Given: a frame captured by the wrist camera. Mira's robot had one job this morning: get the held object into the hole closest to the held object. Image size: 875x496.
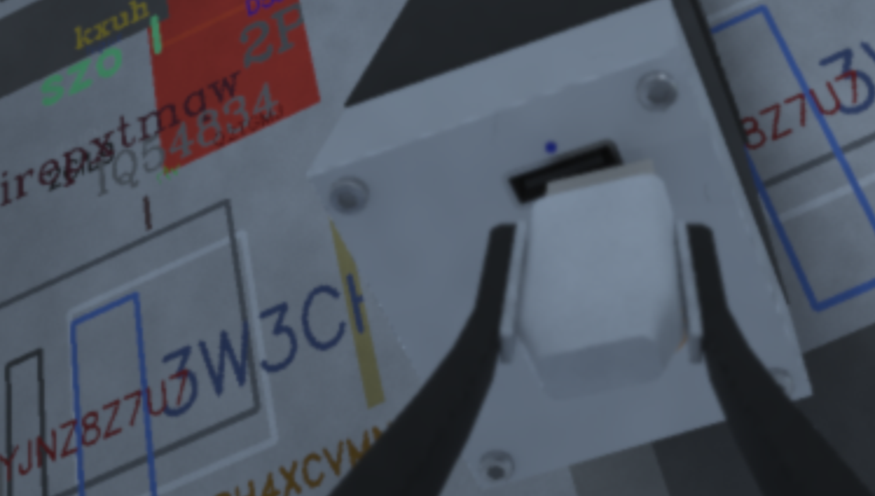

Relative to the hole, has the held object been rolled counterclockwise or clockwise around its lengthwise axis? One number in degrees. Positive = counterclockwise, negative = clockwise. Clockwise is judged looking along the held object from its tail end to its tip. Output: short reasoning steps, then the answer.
Across its tip, its midline runs from (552, 194) to (654, 170)
Matched to the hole, that would run from (553, 198) to (653, 166)
So it's rolled about 5° clockwise
Final answer: -5
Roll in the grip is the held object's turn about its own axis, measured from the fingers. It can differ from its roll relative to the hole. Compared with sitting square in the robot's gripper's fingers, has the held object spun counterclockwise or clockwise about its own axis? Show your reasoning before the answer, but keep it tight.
Across its tip, its midline runs from (552, 194) to (654, 170)
Square in the fingers, that would run from (549, 182) to (656, 182)
So it's rolled about 16° counterclockwise
Final answer: Counterclockwise
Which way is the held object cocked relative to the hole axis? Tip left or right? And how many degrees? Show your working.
Tip at (603, 182)
30 mm back along its center line: (600, 318)
If it were straight, that would be at (602, 315)
The difference has a component of 1.5 px left
At about 7.95 px/mm, that's 1.5 / 7.95 = 0.2 mm
Its tail end leans asin(0.2 / 30) = 0° that way
Final answer: 0°
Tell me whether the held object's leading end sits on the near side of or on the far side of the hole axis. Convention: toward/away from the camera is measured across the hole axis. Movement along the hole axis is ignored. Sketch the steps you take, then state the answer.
Tip at (603, 182), hole at (563, 174)
Gap along the axis ≈ 3.1 mm
Pushed straight in, it lands at (603, 171)
Its miss has a component of 5.0 px to the near side
Scale that way ≈ 5.39 px/mm
Offset = 5.0 / 5.39 = 0.9 mm
Final answer: Near side
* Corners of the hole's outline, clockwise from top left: (506, 177), (608, 143), (620, 171), (519, 205)
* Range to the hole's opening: 14.6 cm
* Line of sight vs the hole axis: 32°
